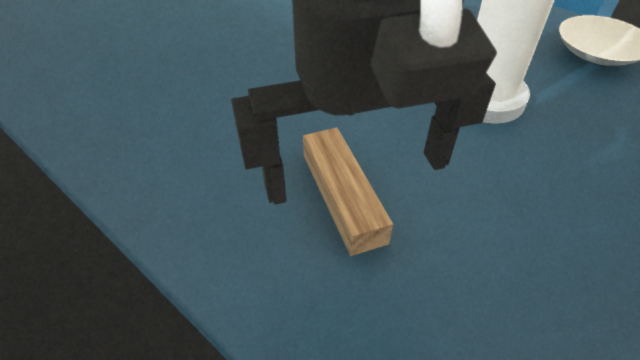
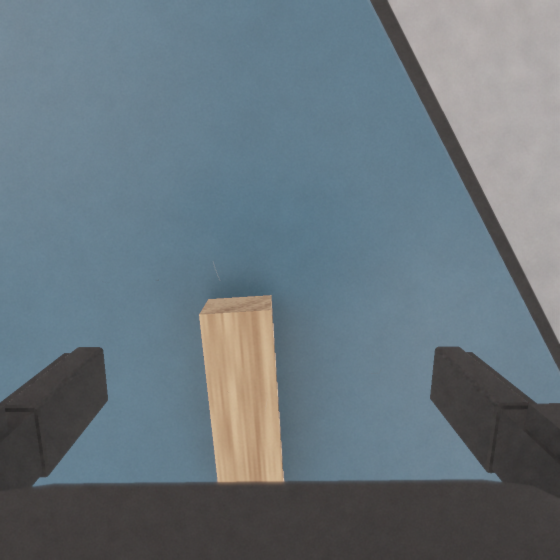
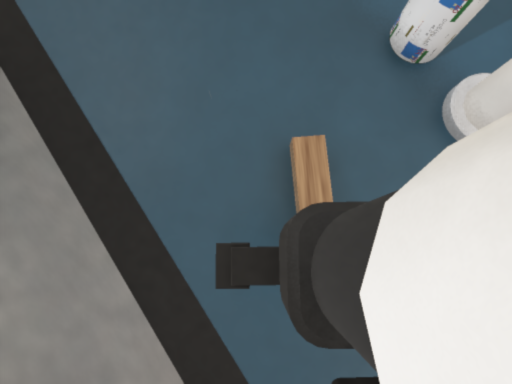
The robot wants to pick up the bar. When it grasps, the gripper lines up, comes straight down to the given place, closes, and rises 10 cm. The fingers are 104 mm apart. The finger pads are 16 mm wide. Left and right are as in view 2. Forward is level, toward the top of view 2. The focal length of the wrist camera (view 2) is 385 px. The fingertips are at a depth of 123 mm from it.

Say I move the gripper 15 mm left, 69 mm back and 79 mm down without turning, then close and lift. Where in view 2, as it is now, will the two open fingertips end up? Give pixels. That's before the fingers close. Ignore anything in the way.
(151, 423) and (337, 422)

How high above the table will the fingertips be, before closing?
23 mm

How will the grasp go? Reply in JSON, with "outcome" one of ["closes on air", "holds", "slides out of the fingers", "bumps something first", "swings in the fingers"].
{"outcome": "holds"}

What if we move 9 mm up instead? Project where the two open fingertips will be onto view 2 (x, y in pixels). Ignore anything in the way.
(93, 388) and (444, 387)

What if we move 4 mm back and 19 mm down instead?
(129, 361) and (409, 360)

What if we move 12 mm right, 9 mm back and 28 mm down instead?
(169, 363) and (431, 362)

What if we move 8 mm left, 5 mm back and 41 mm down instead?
(129, 341) and (374, 341)
